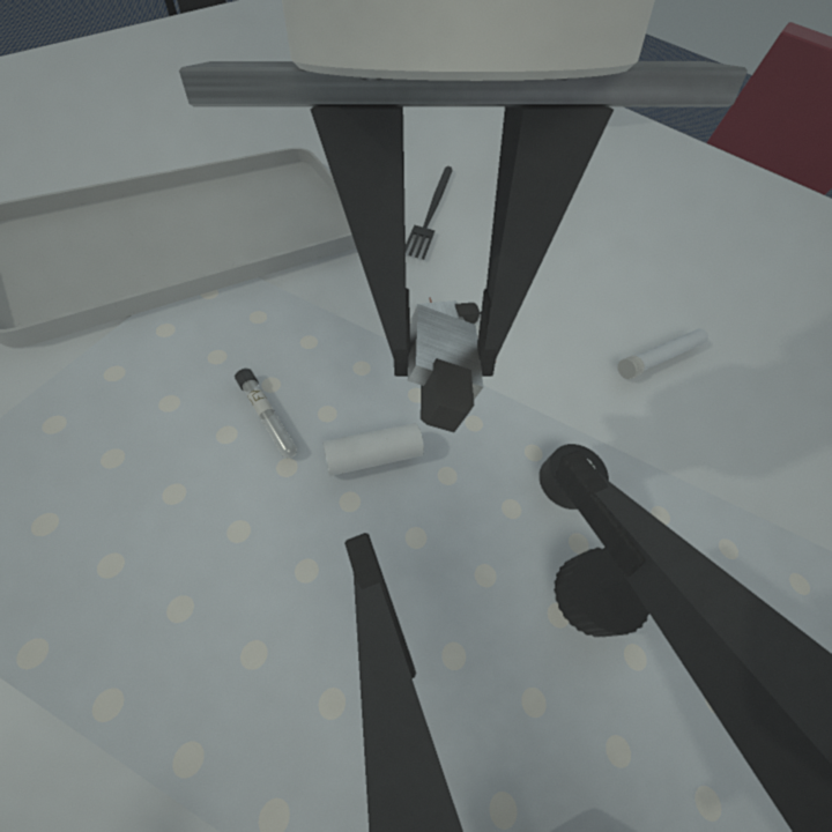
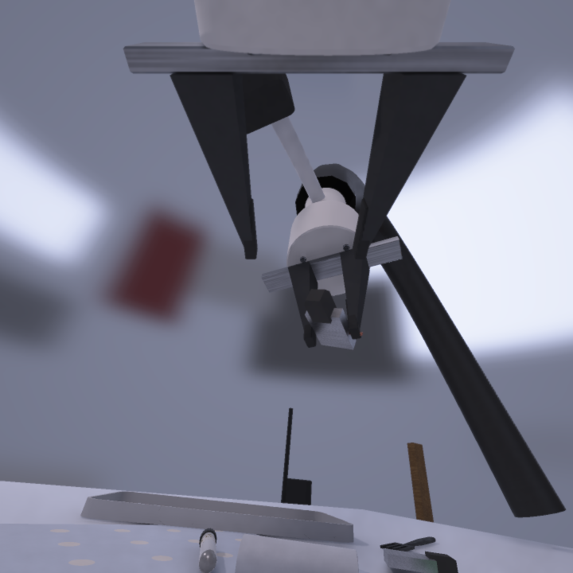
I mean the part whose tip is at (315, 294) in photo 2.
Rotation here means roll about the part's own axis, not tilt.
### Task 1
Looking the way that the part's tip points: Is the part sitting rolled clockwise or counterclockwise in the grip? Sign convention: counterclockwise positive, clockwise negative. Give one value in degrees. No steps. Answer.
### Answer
22
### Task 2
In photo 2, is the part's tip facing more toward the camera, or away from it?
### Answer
toward
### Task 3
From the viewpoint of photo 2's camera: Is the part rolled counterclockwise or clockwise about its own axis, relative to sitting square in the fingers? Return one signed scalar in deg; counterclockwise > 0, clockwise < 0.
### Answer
-22
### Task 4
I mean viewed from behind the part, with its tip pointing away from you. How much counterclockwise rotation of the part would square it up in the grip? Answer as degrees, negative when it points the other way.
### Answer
-22
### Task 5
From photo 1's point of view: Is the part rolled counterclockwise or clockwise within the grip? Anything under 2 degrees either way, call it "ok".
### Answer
clockwise
